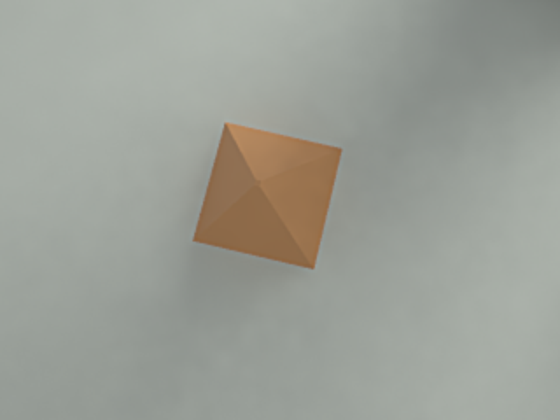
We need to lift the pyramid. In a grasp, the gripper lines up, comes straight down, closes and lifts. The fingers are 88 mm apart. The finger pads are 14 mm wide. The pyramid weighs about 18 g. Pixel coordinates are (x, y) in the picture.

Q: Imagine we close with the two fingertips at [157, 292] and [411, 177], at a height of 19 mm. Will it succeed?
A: No
